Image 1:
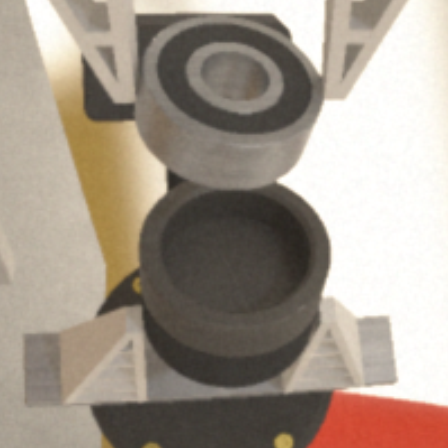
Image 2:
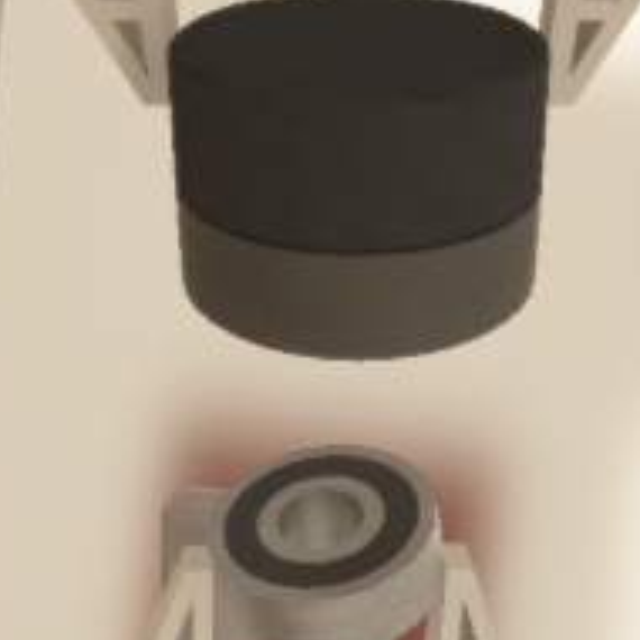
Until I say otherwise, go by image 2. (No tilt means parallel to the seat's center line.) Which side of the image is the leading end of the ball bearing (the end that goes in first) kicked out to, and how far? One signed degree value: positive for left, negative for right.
8°

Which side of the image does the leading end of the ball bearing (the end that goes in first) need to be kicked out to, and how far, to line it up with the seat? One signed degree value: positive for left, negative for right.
-8°

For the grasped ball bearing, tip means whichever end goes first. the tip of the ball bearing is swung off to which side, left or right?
left

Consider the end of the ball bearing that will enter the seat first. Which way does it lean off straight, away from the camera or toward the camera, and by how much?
Toward the camera, 2°

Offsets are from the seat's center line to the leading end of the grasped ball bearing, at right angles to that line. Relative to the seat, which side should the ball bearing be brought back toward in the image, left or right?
Right
